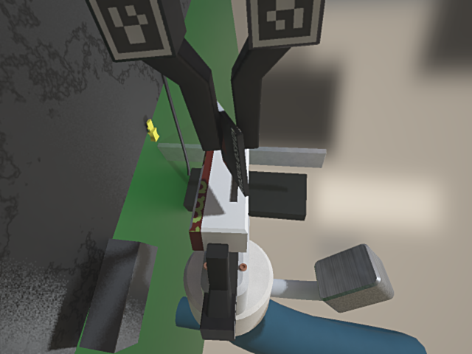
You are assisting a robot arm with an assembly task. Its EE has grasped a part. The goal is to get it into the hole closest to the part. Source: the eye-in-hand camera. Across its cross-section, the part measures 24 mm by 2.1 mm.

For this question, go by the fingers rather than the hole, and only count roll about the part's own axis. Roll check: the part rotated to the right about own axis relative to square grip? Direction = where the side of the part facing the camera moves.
Yes
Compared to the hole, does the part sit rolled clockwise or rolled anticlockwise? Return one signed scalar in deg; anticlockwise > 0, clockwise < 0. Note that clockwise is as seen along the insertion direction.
26
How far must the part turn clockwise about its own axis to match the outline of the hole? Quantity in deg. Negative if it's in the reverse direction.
26
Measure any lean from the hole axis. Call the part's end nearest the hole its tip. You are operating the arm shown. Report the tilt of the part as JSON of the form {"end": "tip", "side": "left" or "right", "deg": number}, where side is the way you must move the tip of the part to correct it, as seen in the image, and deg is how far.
{"end": "tip", "side": "left", "deg": 6}
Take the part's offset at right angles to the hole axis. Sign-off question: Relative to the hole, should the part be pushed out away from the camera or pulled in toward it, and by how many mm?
Out away from the camera, 9 mm
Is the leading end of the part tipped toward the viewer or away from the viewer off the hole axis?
Away
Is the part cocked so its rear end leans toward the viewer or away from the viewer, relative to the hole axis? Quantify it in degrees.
Toward, 5°
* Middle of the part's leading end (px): [235, 177]
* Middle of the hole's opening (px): [234, 182]
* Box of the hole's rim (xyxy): [228, 164, 239, 202]
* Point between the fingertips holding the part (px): [230, 141]
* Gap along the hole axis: 1.1 cm
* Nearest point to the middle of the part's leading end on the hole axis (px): [234, 164]
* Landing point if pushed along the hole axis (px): [235, 195]
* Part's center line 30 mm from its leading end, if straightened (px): [235, 116]
